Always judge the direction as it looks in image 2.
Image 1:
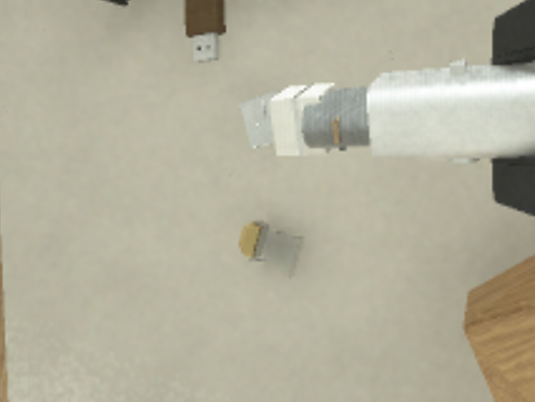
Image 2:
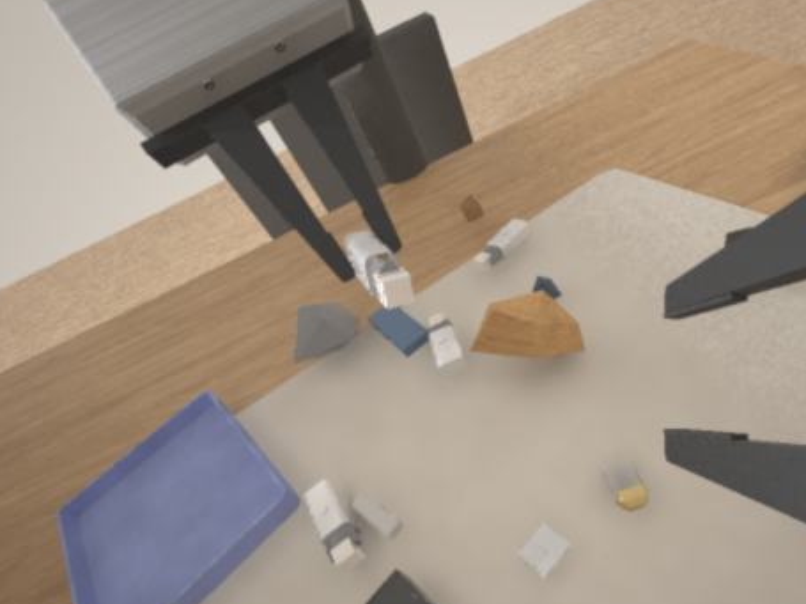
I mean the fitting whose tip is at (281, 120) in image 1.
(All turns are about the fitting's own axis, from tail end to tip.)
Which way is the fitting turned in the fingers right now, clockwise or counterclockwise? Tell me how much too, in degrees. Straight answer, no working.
clockwise, 18°
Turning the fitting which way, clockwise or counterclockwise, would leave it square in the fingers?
counterclockwise
